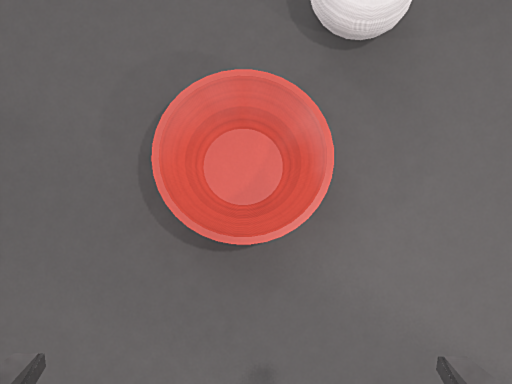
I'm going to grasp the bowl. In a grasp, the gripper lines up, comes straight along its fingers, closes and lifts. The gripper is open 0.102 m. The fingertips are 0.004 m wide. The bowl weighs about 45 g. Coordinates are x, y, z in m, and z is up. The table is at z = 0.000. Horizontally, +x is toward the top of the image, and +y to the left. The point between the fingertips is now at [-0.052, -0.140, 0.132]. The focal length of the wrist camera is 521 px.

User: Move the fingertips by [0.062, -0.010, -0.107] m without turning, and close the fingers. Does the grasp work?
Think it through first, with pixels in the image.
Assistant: Open fingertips: [159, 205] and [368, 208]
Their height above the table: 0.025 m
Way in: clear.
The fingers overlap it by 0.004 m from their tips.
They meet a corner or a slope.
That's too steep for friction to hold.
Answer: No.

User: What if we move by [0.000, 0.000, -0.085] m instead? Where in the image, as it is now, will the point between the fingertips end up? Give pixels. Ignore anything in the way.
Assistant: [242, 341]

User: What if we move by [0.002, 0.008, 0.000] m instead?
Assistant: [213, 351]

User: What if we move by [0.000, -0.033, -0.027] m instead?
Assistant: [348, 352]

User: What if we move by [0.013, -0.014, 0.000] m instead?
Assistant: [294, 311]
